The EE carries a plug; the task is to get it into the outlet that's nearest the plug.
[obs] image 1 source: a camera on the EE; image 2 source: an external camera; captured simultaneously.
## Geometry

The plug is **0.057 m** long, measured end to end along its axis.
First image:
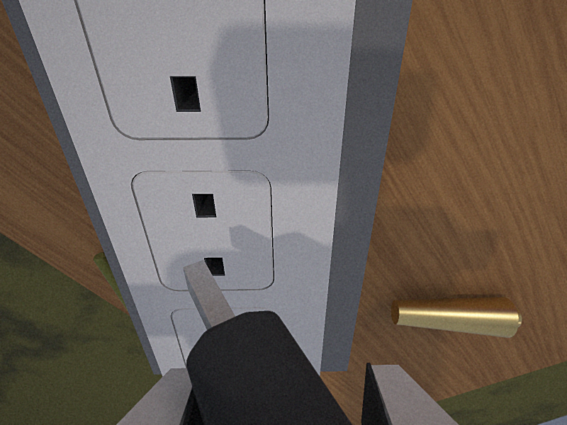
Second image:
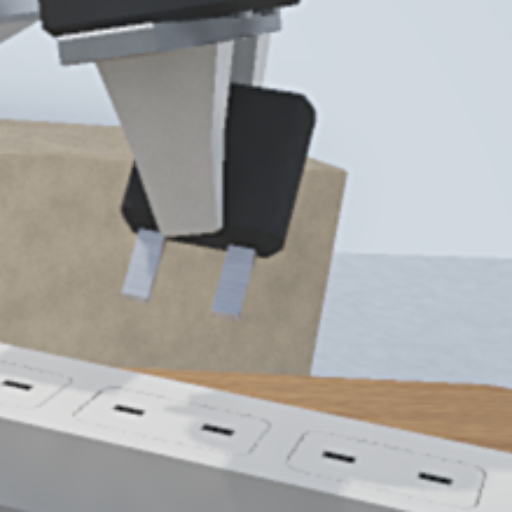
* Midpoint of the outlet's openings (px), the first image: (209, 238)
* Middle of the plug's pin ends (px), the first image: (202, 310)
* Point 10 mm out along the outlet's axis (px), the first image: (203, 264)
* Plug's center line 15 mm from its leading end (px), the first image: (231, 368)
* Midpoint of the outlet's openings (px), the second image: (173, 419)
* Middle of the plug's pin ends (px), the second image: (179, 308)
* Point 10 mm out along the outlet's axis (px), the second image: (179, 380)
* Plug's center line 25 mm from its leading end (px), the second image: (205, 211)
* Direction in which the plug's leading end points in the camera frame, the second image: [-0.28, 0.94, -0.20]
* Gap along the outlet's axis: 26.5 mm
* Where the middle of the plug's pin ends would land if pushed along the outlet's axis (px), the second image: (162, 413)
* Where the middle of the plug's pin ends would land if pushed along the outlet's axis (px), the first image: (219, 229)

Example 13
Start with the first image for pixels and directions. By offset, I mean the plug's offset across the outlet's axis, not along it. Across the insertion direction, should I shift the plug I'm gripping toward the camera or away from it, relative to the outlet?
I should shift it away from the camera.

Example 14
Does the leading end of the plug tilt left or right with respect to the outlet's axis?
Left

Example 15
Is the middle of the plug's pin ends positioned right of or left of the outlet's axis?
Right

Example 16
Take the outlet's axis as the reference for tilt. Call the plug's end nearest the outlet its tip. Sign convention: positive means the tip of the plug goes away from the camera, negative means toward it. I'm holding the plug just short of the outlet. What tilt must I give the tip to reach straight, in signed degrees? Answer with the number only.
-9

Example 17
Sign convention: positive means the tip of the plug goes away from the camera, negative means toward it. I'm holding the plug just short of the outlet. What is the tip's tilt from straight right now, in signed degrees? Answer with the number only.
9
